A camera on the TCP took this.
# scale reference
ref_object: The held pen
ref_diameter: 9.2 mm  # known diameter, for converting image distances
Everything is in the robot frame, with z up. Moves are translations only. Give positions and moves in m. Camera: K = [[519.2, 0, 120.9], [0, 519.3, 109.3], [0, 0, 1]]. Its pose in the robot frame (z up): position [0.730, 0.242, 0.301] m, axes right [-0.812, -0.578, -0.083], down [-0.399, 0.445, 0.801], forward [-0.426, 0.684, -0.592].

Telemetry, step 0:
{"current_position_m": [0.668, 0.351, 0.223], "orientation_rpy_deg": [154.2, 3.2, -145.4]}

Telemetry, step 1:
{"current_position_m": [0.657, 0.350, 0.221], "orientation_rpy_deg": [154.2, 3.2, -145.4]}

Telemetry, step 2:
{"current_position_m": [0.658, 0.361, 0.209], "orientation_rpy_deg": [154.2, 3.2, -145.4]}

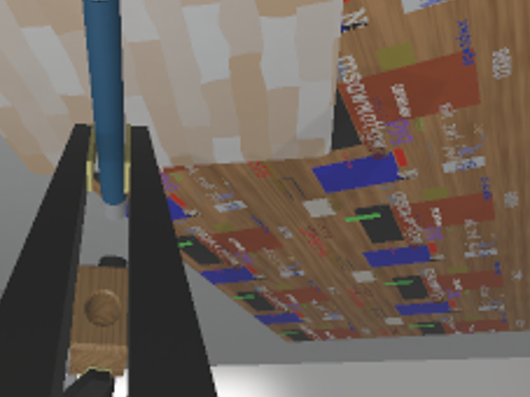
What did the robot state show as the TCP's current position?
[0.658, 0.361, 0.209]
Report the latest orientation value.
[154.2, 3.2, -145.4]
